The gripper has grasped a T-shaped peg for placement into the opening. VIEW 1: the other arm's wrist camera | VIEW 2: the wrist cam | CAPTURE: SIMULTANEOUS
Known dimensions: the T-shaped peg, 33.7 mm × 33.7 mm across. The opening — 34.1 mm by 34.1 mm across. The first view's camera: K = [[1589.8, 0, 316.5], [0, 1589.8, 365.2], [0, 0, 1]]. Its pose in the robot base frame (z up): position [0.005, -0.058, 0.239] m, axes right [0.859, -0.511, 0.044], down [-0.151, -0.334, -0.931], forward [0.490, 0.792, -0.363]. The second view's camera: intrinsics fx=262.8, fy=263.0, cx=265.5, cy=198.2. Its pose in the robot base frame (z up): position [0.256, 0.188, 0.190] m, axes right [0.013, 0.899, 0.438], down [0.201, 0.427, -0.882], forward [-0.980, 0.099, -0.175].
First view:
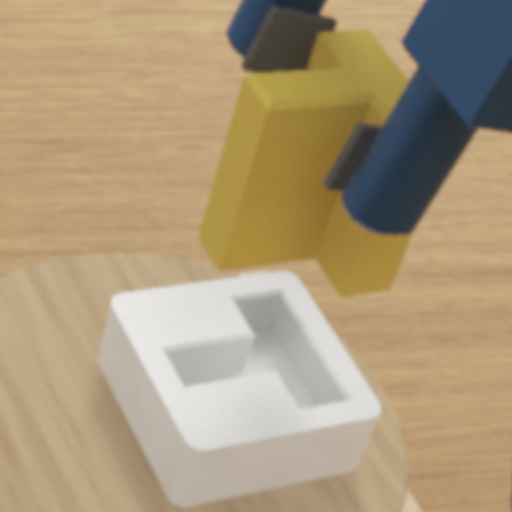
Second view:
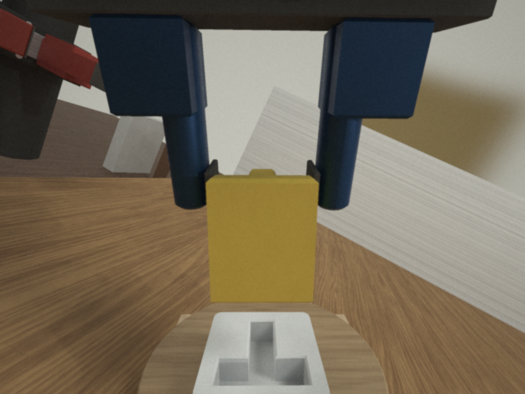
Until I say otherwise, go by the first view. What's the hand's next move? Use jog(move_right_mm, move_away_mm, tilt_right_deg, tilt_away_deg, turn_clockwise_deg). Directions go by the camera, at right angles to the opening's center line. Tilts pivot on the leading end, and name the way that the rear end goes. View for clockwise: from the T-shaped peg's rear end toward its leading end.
jog(0.1, 0.1, 0, 0, 0)
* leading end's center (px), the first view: (280, 249)
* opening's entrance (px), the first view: (246, 354)
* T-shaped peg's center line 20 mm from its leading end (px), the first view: (306, 172)
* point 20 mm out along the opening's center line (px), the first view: (268, 287)
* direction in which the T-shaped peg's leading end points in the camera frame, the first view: [-0.27, 0.70, 0.67]
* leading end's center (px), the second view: (262, 279)
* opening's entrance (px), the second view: (261, 347)
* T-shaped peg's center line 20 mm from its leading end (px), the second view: (262, 230)
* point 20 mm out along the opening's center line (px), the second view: (262, 303)
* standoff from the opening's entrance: 30.7 mm
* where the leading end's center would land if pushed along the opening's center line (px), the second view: (261, 346)
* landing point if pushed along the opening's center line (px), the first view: (245, 355)
